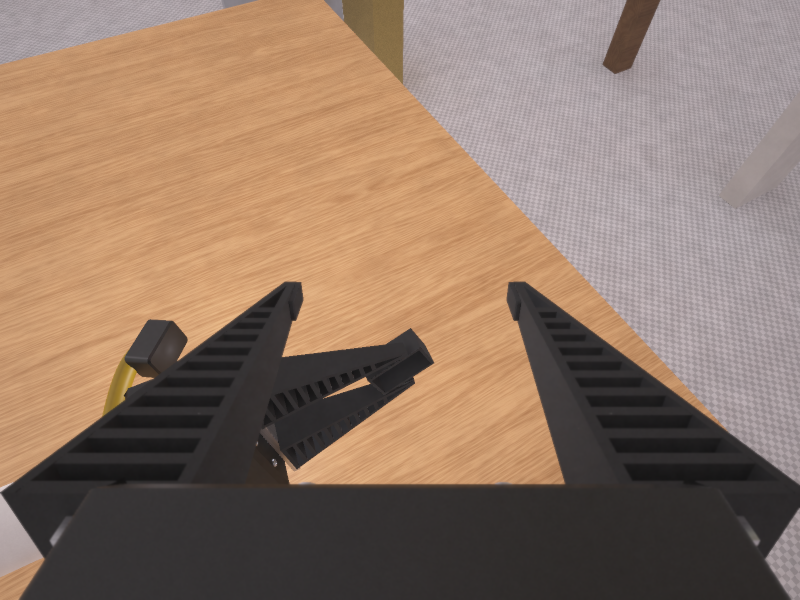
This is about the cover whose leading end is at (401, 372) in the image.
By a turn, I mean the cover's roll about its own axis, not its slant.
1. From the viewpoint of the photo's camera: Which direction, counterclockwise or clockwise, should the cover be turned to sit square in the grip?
Clockwise
